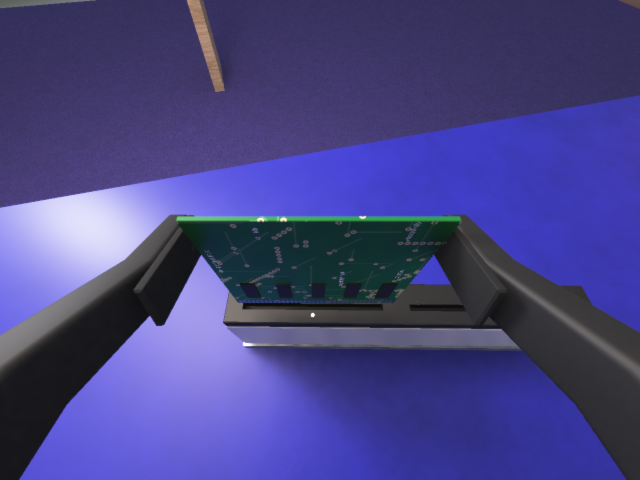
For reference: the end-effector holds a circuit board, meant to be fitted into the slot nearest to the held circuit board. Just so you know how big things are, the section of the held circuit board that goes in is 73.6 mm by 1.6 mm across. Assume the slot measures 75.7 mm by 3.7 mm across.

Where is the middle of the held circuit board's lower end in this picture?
[315, 301]
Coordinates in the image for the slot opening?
[312, 306]
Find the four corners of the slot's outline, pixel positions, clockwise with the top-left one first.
[243, 302], [382, 304], [383, 310], [242, 309]
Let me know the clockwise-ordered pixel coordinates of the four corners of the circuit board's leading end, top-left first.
[242, 300], [389, 300], [389, 303], [241, 303]
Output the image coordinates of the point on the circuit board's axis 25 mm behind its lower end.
[316, 280]
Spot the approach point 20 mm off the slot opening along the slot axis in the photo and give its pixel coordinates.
[312, 293]
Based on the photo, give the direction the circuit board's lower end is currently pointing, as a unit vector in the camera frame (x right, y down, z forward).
[0.00, 0.52, 0.85]
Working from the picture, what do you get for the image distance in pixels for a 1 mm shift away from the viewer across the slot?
1.8
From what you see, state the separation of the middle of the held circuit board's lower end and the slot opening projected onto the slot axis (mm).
17
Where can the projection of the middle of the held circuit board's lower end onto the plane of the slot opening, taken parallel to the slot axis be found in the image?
[315, 312]
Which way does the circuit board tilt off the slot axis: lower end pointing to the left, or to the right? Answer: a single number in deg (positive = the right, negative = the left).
0
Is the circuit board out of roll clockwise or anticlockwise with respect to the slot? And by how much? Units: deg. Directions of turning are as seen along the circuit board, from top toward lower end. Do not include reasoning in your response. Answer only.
1° anticlockwise
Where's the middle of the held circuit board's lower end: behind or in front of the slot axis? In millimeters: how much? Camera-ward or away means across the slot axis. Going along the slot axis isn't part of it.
3 mm in front
